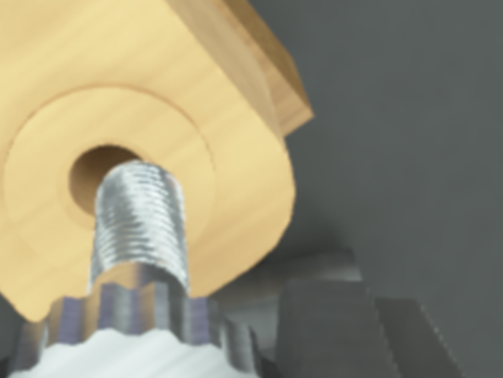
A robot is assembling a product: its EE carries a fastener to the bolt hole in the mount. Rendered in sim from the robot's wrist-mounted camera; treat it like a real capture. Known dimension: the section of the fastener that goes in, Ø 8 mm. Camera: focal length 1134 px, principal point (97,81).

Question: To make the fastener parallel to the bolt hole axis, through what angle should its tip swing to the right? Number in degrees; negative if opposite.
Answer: 0
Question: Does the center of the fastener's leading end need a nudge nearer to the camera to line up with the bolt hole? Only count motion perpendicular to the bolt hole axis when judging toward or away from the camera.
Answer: no
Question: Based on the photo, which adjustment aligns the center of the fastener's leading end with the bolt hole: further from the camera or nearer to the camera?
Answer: further
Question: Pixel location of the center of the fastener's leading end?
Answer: (140,198)
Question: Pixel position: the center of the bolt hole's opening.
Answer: (109,187)
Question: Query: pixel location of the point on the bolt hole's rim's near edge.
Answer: (110,148)
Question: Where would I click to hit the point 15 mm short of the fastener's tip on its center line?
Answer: (138,282)
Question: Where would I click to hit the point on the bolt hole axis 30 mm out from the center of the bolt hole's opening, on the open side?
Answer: (97,360)
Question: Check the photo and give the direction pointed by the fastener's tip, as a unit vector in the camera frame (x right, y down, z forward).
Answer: [0.04, -0.34, 0.94]
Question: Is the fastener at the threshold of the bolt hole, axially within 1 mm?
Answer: no
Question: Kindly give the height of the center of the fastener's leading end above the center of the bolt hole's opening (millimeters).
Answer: 9
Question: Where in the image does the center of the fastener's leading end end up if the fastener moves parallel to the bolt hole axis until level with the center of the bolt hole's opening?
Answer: (140,158)
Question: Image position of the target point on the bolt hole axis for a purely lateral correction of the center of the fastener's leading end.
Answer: (106,229)
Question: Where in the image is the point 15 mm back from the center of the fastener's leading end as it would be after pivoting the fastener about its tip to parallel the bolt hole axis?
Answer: (139,282)
